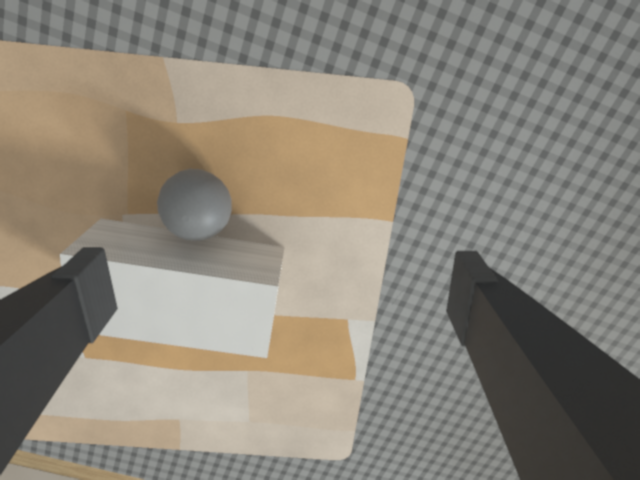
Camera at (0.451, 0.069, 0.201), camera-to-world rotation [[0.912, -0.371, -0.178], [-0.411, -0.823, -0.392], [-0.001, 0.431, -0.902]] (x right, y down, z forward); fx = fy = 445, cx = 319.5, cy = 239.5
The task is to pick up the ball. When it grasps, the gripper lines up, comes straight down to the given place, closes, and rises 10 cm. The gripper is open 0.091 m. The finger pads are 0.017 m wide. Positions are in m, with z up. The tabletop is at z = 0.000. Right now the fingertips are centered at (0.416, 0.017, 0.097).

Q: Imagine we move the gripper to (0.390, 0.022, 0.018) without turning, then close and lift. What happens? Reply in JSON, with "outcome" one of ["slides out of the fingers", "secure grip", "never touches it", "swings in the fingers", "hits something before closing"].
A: {"outcome": "secure grip"}

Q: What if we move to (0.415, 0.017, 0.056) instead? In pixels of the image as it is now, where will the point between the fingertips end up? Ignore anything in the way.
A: (286, 222)

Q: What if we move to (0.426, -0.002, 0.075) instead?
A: (337, 280)

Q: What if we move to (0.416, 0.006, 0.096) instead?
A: (298, 308)
